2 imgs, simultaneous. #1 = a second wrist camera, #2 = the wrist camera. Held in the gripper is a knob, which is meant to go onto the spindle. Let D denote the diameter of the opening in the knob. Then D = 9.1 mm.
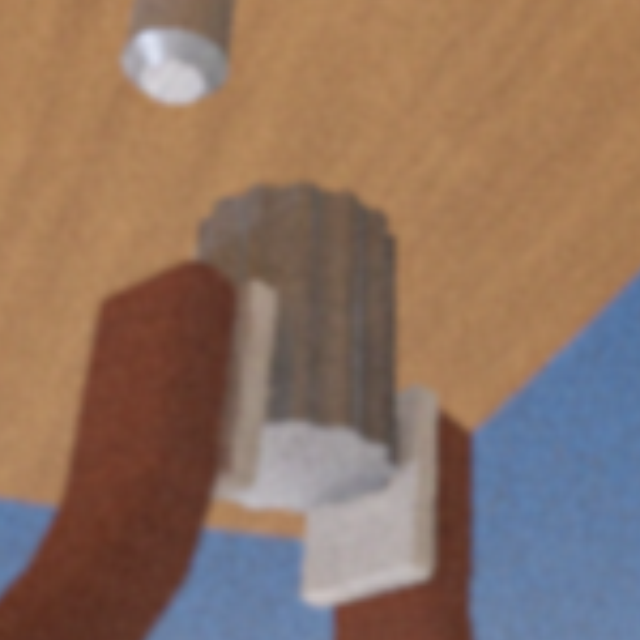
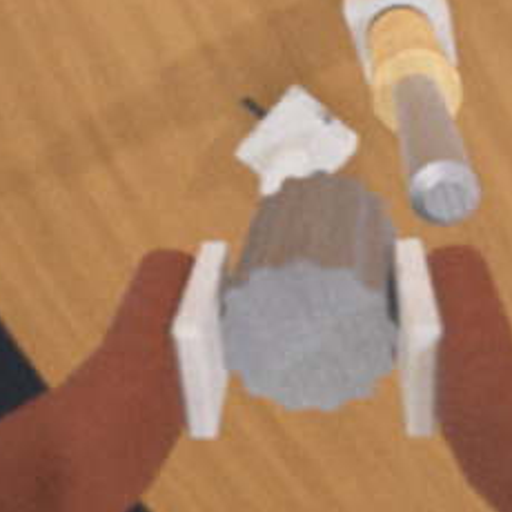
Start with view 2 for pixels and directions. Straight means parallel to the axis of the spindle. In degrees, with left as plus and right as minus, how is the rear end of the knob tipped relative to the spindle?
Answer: +2°

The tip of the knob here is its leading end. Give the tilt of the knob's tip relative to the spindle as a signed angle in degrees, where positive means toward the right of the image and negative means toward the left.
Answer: +2°

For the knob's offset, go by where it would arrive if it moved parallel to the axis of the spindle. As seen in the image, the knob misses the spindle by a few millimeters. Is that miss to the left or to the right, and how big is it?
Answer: To the left, 14.6 mm

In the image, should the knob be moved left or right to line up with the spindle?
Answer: Right
